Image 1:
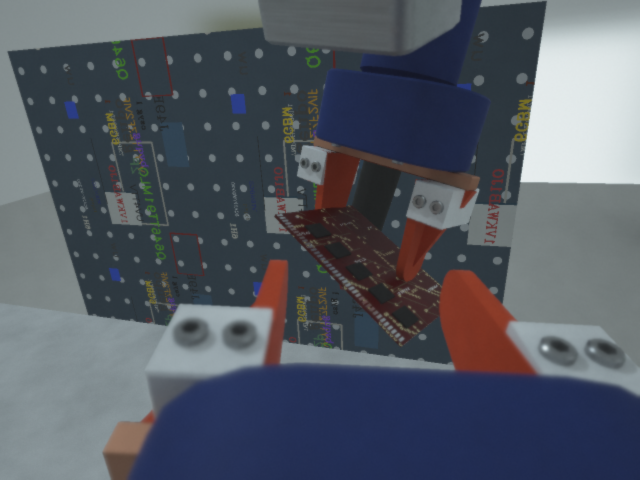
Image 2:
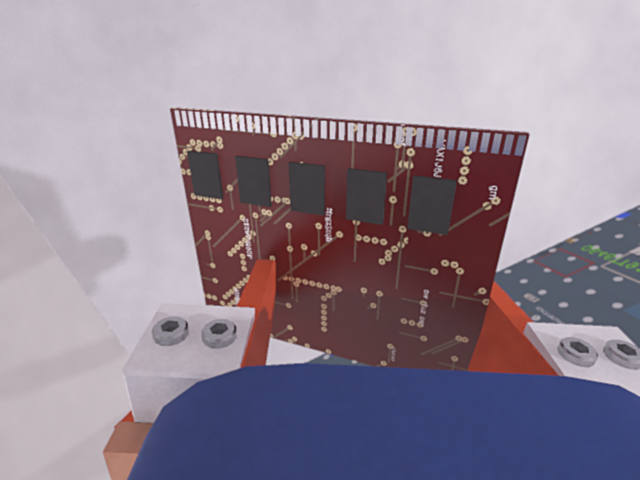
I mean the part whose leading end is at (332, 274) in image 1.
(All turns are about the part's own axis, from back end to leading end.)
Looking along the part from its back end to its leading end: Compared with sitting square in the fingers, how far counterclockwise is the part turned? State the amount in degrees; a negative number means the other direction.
21
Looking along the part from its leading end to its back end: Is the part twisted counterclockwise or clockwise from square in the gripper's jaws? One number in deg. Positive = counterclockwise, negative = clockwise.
-21
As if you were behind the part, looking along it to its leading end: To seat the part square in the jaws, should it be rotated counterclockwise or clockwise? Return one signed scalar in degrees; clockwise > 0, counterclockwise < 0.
21
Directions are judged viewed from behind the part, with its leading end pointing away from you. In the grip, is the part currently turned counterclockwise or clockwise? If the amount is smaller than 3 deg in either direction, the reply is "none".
counterclockwise
